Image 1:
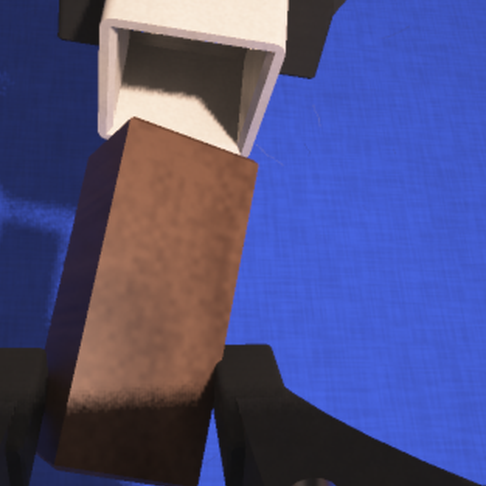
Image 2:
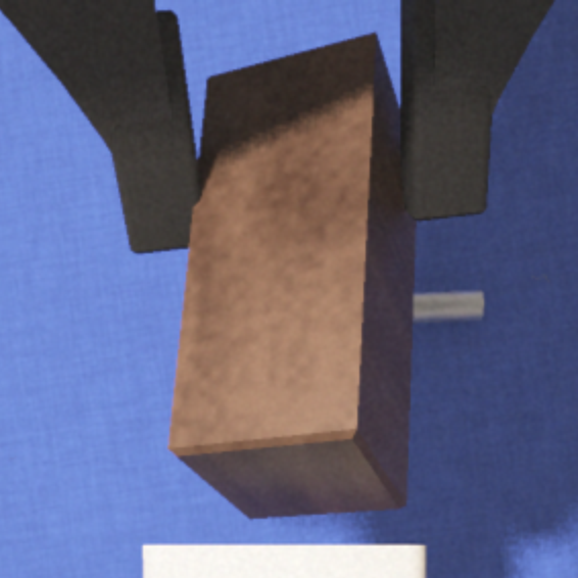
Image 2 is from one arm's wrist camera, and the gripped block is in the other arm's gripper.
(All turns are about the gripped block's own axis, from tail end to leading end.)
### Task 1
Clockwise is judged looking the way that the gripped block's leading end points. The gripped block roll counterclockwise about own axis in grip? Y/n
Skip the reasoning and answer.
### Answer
No
